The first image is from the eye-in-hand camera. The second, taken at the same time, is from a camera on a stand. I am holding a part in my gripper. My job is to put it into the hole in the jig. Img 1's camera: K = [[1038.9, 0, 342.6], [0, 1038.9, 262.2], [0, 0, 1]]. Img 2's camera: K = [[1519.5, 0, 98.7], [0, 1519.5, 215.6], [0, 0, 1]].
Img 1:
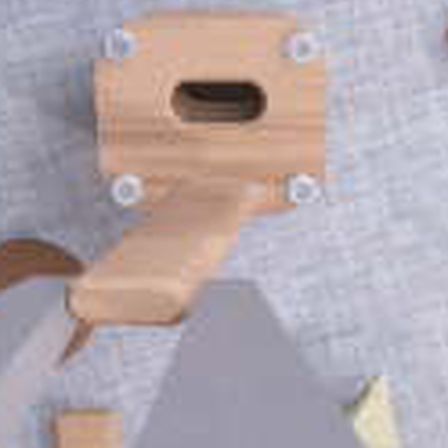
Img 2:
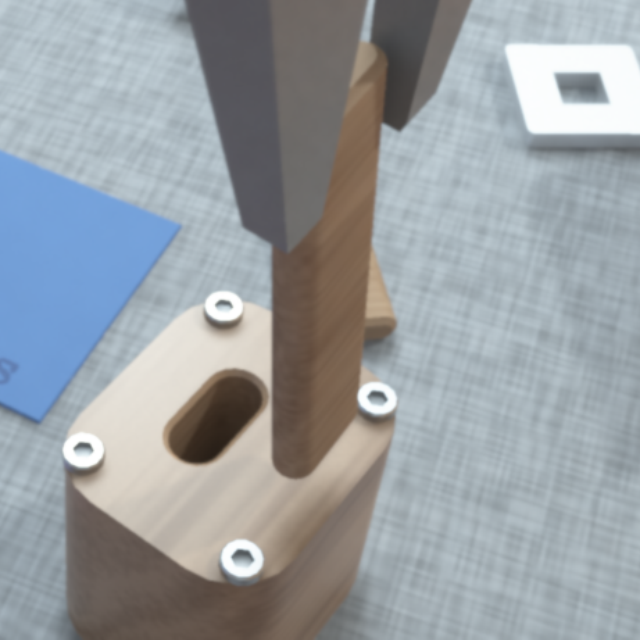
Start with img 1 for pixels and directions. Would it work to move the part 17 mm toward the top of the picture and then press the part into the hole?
No. Tilt the part's rear end 7° to the right, pivoting on its tip. Then make that move, and guide it straight in.
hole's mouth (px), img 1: (216, 102)
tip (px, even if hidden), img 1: (219, 191)
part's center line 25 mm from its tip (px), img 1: (197, 218)
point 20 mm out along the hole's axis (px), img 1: (212, 117)
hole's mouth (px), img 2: (216, 415)
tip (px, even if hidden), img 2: (314, 437)
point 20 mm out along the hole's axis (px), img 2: (225, 336)
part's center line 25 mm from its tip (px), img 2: (319, 344)
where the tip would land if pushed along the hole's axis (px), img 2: (308, 470)
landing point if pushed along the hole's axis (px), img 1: (221, 182)
